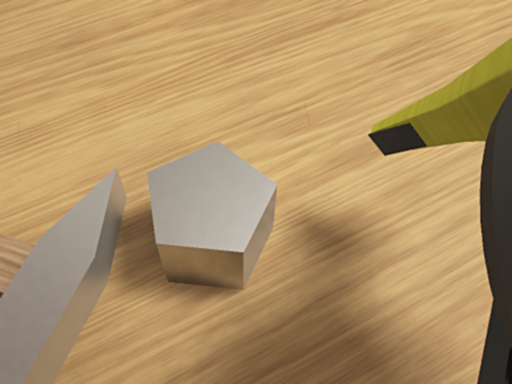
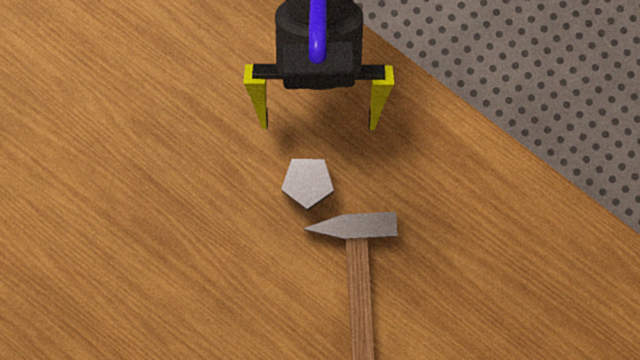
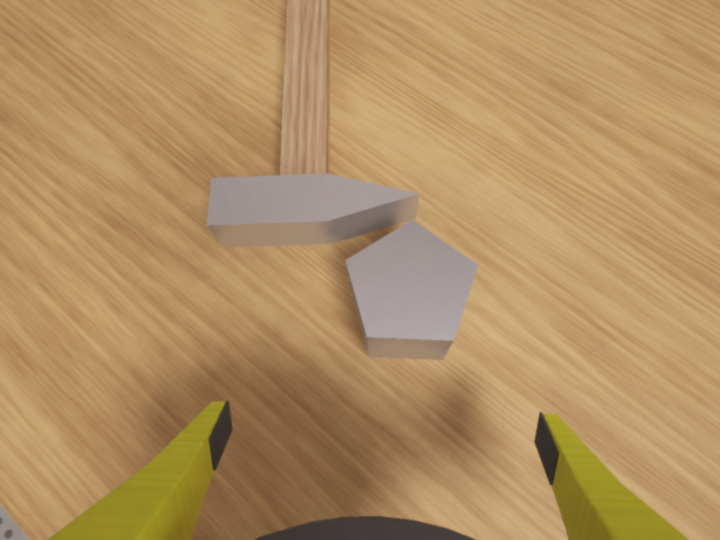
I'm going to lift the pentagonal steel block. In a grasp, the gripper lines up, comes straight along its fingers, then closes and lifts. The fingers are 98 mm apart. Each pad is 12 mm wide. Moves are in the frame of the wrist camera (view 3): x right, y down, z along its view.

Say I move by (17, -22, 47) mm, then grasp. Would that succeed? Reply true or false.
true

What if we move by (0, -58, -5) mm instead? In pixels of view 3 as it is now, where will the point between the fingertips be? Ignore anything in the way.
(382, 237)

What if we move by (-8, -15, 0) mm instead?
(357, 373)

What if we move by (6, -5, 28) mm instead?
(394, 386)

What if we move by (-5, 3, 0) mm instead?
(364, 430)

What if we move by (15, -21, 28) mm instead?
(419, 342)

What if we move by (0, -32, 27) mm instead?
(378, 314)
